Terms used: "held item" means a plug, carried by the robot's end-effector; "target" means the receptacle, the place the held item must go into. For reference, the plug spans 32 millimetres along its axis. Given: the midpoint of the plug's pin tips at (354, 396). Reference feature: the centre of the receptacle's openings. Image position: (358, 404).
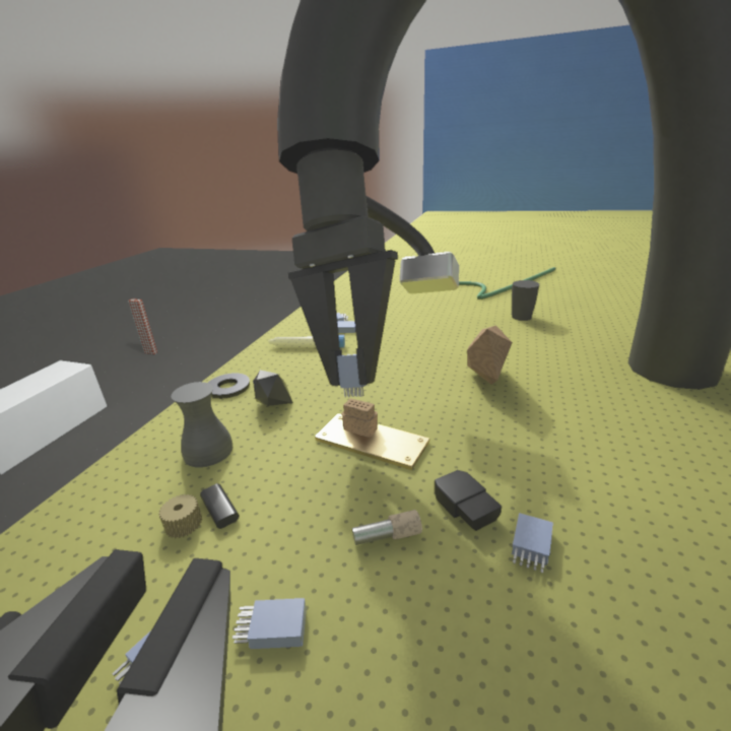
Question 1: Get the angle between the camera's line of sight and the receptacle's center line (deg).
58°
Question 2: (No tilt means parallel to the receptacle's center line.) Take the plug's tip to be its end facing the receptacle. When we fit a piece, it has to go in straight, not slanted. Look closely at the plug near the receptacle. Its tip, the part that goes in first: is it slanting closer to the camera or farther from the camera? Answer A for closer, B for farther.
A
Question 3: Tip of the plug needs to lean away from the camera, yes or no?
Yes
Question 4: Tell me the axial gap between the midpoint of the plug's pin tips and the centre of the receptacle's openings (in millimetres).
8.6 mm
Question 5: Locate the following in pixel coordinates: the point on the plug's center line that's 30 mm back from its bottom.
(350, 357)
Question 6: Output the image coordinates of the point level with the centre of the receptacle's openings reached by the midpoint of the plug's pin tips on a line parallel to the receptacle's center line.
(355, 406)
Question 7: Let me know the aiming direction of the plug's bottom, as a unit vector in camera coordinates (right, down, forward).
[0.10, 0.99, 0.05]
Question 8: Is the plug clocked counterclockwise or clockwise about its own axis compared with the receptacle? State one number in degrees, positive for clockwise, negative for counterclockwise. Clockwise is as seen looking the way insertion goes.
0
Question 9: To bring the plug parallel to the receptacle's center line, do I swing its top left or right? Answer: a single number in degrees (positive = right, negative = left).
2
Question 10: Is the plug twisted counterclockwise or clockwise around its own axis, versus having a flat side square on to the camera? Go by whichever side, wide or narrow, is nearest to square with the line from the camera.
clockwise
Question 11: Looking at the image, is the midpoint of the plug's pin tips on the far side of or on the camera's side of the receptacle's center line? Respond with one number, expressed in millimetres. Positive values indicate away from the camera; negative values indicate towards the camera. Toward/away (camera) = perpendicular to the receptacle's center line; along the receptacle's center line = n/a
-2.2
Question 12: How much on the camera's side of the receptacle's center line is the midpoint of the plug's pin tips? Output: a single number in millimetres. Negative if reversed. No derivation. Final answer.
2.2
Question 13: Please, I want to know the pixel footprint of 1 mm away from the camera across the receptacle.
0.7
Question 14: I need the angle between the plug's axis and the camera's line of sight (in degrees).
83°
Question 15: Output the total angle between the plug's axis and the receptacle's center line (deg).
24°
